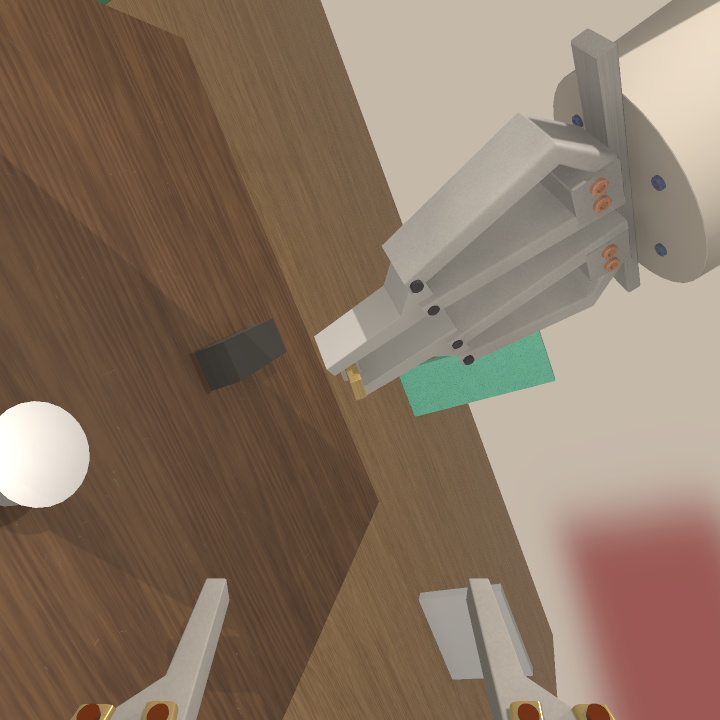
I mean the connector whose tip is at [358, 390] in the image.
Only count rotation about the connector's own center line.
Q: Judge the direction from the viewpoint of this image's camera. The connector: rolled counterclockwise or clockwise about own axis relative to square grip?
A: clockwise
